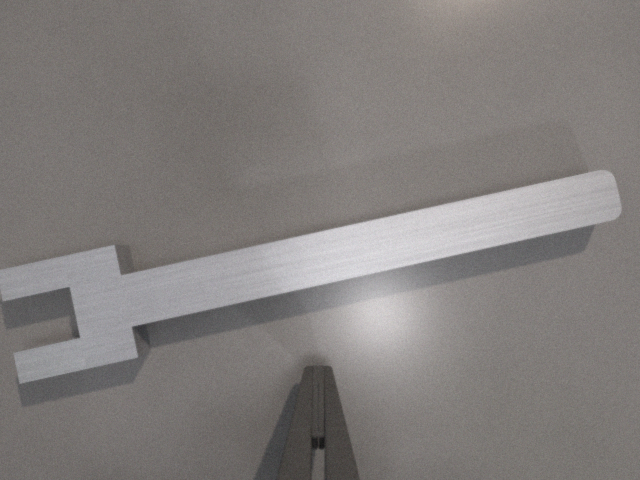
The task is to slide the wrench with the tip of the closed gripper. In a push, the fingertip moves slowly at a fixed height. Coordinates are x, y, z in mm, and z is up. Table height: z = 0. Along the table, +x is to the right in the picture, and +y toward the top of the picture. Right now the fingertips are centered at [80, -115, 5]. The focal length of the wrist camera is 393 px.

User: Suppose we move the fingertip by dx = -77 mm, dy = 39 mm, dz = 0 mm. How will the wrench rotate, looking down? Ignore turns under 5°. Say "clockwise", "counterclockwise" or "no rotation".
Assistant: clockwise
